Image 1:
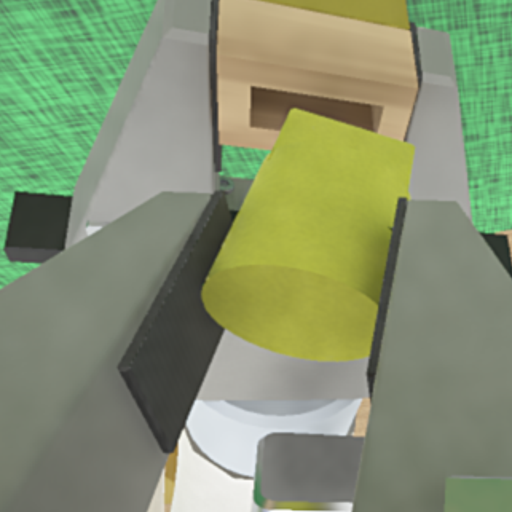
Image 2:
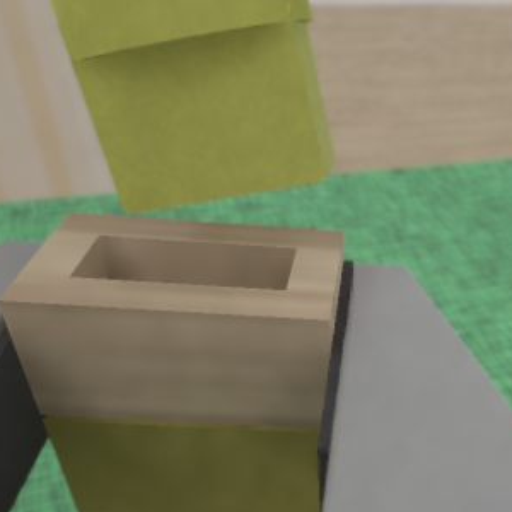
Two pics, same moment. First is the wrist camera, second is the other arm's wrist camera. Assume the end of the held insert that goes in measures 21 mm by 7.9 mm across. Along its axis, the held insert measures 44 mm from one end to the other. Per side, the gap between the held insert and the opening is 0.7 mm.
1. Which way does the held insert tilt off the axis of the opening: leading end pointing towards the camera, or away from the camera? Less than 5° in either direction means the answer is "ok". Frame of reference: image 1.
Away
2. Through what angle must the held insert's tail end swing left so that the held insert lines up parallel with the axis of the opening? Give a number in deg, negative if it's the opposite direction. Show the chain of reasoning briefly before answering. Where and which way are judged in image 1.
Leading end at (351, 146)
30 mm back along its center line: (319, 250)
If it were straight, that would be at (362, 292)
The difference has a component of 40.1 px left
At about 6.99 px/mm, that's 40.1 / 6.99 = 5.7 mm
Its tail end leans asin(5.7 / 30) = 11° that way, so its leading end points right
So: -11
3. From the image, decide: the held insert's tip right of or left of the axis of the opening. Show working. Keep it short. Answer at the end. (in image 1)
Leading end at (351, 146), opening at (317, 116)
Gap along the axis ≈ 7.8 mm
Pushed straight in, it lands at (349, 113)
Its miss has a component of 32.2 px right
Scale that way ≈ 5.77 px/mm
Offset = 32.2 / 5.77 = 5.6 mm
So: Right
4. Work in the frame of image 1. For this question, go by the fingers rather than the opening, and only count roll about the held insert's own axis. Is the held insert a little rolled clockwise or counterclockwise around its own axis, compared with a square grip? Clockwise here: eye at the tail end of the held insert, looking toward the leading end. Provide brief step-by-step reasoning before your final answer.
Across its leading end, its midline runs from (292, 128) to (407, 162)
Square in the fingers, that would run from (293, 144) to (409, 148)
So it's rolled about 16° clockwise
So: Clockwise
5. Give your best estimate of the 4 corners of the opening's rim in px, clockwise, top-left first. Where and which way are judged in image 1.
(250, 85), (384, 106), (375, 143), (249, 127)
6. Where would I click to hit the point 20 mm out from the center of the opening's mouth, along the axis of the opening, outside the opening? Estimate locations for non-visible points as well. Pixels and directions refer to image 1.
(320, 204)
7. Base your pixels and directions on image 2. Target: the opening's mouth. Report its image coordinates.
(189, 261)
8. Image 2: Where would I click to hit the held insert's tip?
(234, 191)
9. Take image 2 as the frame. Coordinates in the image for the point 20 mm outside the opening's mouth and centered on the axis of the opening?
(158, 66)
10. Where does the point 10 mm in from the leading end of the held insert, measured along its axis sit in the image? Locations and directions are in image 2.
(206, 88)
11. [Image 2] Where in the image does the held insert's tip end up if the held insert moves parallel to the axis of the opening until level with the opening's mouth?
(241, 257)
